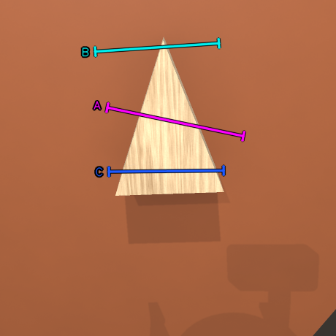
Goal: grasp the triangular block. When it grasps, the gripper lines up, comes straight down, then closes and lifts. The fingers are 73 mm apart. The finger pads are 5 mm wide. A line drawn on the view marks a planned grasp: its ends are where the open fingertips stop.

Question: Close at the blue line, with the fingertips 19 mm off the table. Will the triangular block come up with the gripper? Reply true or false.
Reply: true
